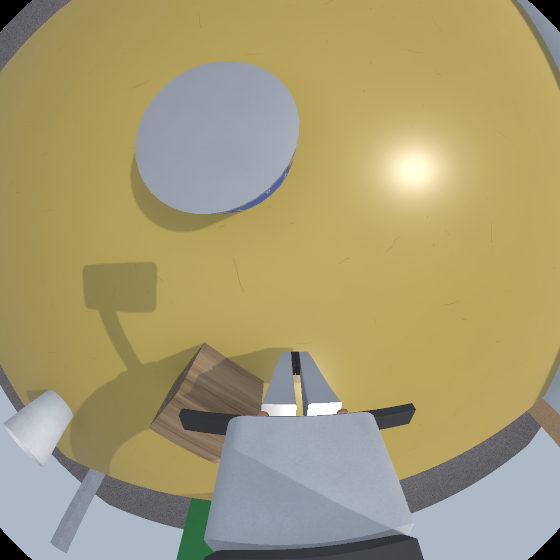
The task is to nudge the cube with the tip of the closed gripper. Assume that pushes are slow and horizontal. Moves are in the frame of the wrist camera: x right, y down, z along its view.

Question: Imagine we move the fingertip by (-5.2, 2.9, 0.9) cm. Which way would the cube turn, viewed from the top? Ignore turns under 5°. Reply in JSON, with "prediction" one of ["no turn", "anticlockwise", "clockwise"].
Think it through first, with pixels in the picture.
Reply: The push goes from (294, 355) to (223, 387).
In the picture, it goes mostly left.
The center of mass is at (208, 405). Projected to the push's height, it's at (213, 391).
The push's line passes through the center of mass.
Pushing left, through the center of mass, slides it with almost no turn.
Answer: {"prediction": "no turn"}

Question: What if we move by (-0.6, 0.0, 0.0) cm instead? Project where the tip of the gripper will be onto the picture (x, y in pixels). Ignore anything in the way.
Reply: (286, 356)

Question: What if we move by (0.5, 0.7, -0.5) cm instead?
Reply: (303, 367)
